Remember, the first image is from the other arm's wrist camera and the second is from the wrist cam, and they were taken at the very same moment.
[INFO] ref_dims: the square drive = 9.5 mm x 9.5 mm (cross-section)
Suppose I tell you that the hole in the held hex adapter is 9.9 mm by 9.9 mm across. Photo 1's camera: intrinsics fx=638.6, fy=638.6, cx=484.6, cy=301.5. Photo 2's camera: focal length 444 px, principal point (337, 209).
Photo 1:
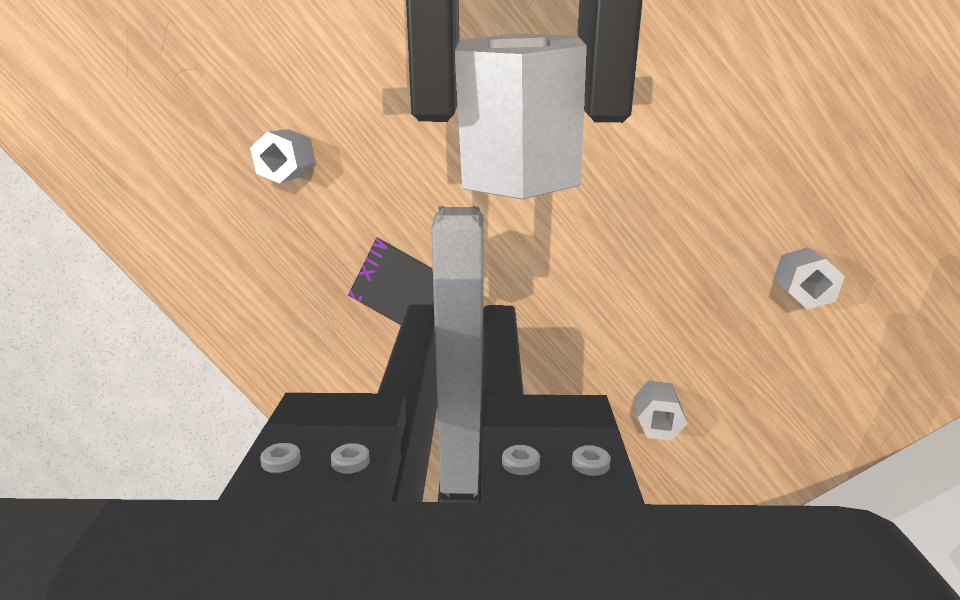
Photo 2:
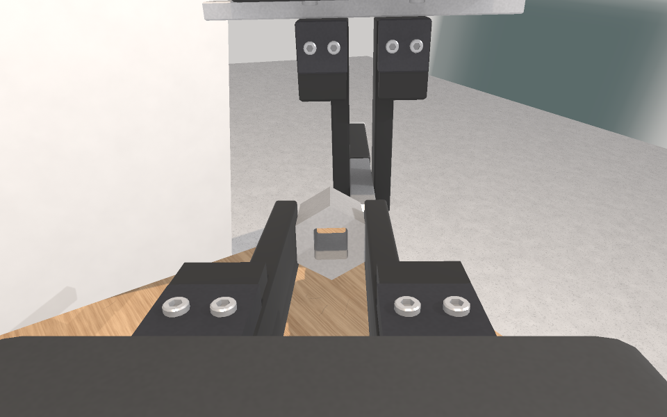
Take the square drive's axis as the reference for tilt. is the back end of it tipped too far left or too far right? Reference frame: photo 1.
left

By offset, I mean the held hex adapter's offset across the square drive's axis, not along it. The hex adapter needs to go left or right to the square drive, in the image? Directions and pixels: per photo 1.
Left

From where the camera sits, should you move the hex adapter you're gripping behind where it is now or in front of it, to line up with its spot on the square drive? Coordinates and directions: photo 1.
Behind

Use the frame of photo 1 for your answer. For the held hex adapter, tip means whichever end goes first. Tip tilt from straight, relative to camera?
4° away from the camera.
